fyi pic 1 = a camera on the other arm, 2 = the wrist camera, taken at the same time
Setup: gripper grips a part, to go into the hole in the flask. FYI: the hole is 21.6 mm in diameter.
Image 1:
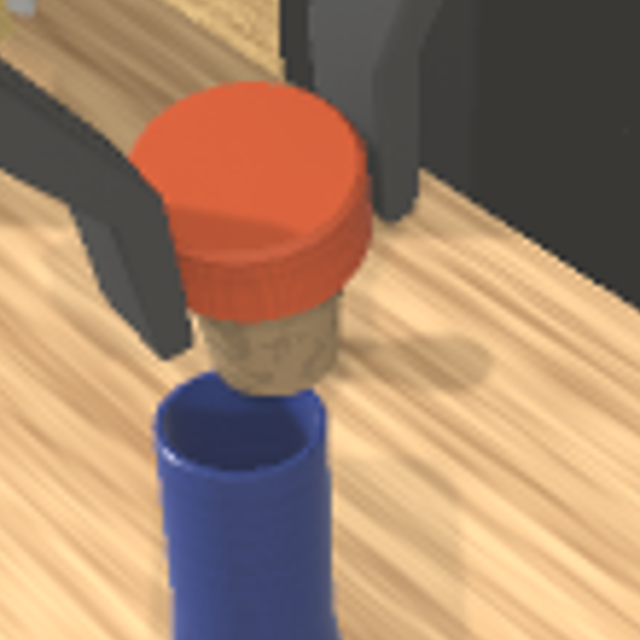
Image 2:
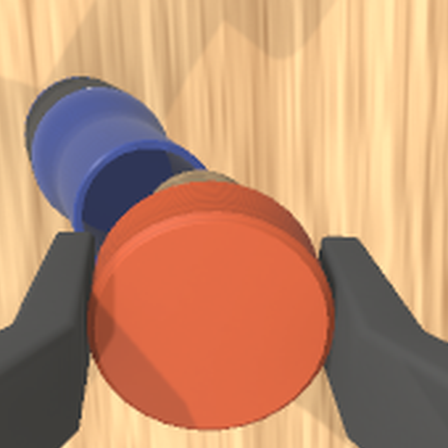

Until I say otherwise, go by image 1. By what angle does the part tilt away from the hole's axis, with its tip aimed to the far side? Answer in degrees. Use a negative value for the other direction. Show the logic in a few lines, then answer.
If it were straight, the part would be seen about 52° from end-on
It's seen about 40° from end-on
Its rear end leans 52 - 40 = 12° to the near side, so its tip points to the far side
Answer: 12
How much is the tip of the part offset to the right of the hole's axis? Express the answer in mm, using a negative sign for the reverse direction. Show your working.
Tip at (275, 344), hole at (240, 419)
Gap along the axis ≈ 9.8 mm
Pushed straight in, it lands at (278, 401)
Its miss has a component of 38.1 px right
Scale that way ≈ 7.24 px/mm
Offset = 38.1 / 7.24 = 5.3 mm
Answer: 5.3
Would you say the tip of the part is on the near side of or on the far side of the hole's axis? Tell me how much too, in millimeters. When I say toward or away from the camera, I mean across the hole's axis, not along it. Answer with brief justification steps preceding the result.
Image 1: tip at (275, 344), hole at (240, 419)
Image 2: tip at (199, 225), hole at (148, 215)
Let g be the gap along the axis, d the offset away from image 1's camera, and s the offset to the right in image 1
s ≈ 5.3 mm
In image 1 it looks 9.8 mm out along the axis: 0.77 g + 0.64 d - 0.01 s = 9.8
In image 2 it looks 5.1 mm across the axis (right is positive): 0.95 d + 0.33 s = 5.1
Solving: g = 9.9 mm, d = 3.5 mm
Answer: far side, 3.5 mm
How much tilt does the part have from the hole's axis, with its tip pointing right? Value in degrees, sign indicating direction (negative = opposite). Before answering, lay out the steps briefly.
Tip at (275, 344)
30 mm back along its center line: (248, 188)
If it were straight, that would be at (265, 151)
The difference has a component of 19.2 px left
At about 8.11 px/mm, that's 19.2 / 8.11 = 2.4 mm
Its rear end leans asin(2.4 / 30) = 5° that way, so its tip points right
Answer: 5
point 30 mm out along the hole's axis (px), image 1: (228, 236)
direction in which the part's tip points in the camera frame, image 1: [0.03, 0.49, 0.87]
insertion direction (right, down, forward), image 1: [-0.03, 0.68, 0.74]
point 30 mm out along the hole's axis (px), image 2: (187, 263)
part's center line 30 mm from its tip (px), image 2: (208, 315)
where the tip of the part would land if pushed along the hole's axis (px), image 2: (186, 212)
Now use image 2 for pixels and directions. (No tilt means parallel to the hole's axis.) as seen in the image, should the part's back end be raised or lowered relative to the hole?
it should be raised.
